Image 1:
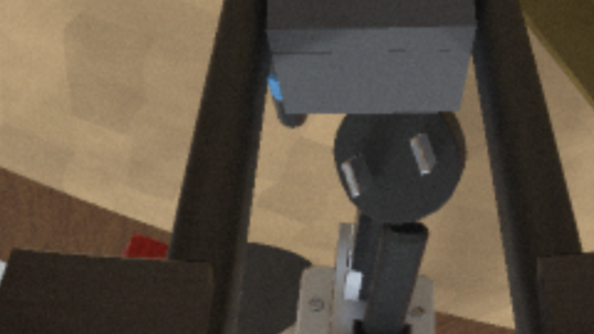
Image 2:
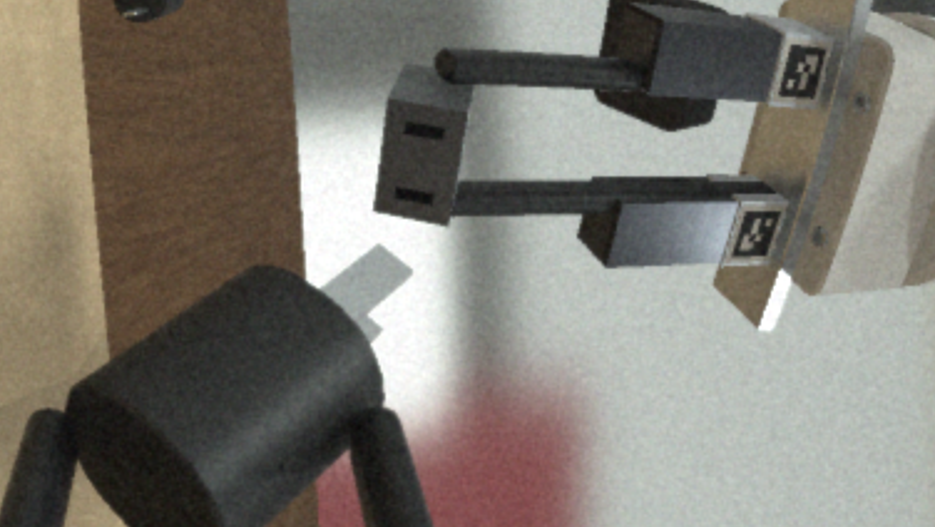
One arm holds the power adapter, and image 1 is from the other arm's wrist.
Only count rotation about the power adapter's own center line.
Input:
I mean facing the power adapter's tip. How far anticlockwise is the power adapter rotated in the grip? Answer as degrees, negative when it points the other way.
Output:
15
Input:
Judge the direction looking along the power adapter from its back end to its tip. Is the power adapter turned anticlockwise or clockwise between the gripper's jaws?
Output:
clockwise
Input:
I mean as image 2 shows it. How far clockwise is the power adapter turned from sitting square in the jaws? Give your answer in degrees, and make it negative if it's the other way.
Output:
15
